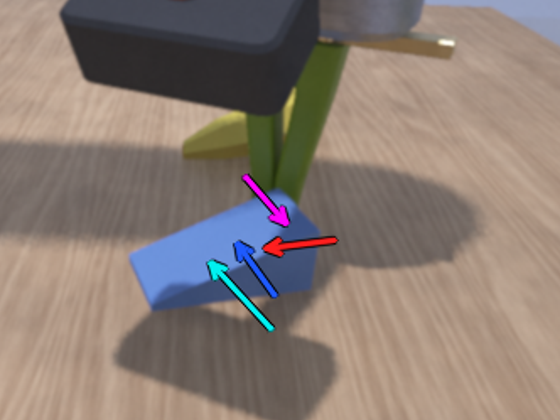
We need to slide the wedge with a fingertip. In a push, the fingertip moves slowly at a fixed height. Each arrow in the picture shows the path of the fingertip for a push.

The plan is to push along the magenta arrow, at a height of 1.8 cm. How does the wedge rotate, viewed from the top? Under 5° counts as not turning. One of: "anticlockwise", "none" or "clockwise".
clockwise
